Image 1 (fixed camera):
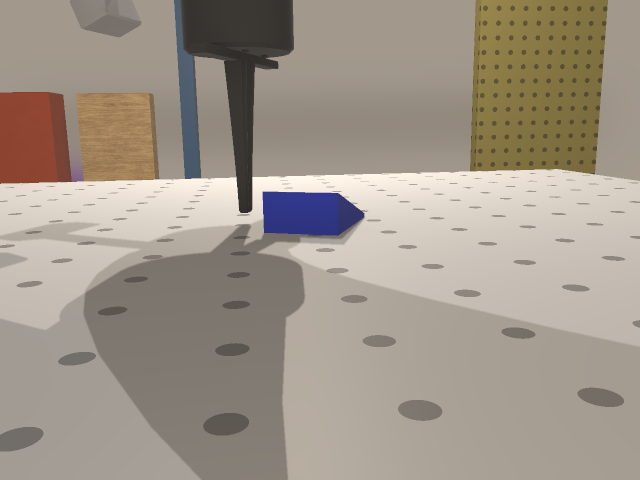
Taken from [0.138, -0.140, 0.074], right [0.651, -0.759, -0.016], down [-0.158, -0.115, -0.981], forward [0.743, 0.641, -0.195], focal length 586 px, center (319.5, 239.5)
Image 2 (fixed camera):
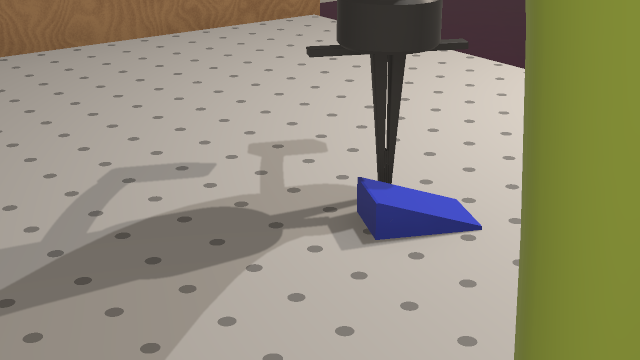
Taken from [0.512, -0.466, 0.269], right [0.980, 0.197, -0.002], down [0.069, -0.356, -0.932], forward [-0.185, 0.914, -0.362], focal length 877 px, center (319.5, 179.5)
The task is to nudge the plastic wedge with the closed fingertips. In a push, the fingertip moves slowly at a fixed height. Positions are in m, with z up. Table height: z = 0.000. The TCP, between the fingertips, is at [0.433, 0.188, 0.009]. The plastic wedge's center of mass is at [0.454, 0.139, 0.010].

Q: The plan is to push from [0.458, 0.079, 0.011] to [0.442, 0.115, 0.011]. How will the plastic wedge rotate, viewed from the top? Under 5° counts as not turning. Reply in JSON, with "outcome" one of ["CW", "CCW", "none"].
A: {"outcome": "CW"}
